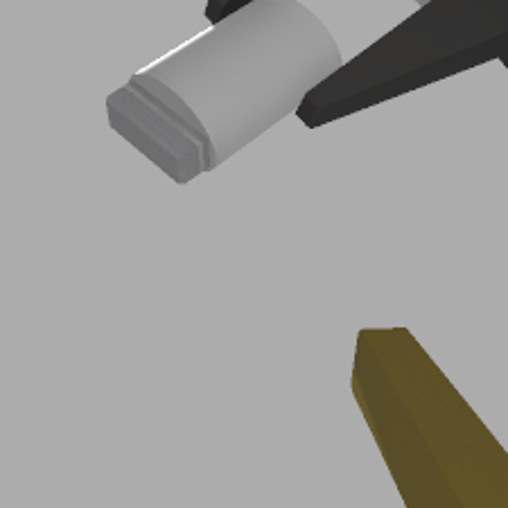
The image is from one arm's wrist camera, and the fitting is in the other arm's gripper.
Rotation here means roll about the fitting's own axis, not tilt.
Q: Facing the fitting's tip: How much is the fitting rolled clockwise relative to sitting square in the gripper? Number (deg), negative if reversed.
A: -20
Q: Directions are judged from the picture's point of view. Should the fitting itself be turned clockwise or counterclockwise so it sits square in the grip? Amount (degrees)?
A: 20° clockwise
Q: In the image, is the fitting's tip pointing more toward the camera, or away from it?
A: Toward
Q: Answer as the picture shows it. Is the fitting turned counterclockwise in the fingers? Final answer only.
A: Yes
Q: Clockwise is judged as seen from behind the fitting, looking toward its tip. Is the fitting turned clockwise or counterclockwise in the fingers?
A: Clockwise
